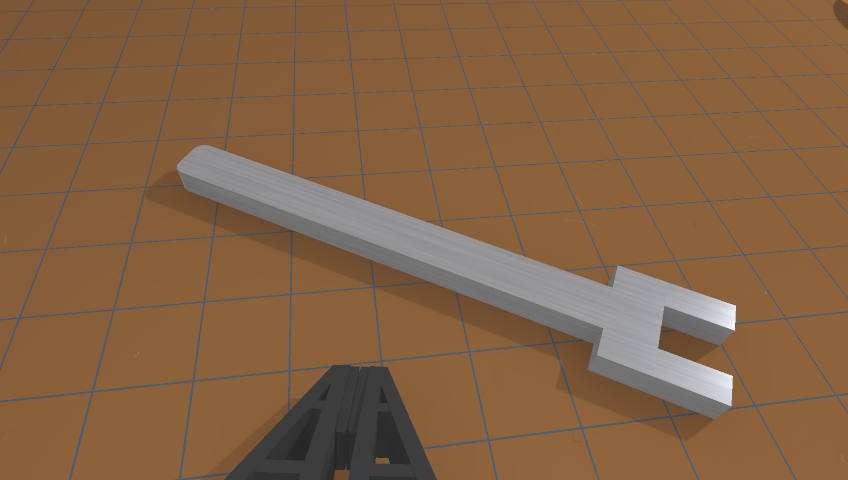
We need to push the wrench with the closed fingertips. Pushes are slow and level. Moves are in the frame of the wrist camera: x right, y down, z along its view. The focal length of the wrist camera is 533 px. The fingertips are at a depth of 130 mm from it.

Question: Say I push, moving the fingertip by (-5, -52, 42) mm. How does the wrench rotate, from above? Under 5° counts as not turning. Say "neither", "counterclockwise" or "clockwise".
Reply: clockwise

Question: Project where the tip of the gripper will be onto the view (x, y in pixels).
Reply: (360, 187)

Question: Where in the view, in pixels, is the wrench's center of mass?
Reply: (452, 260)

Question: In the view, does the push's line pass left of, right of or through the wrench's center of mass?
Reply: Left of it
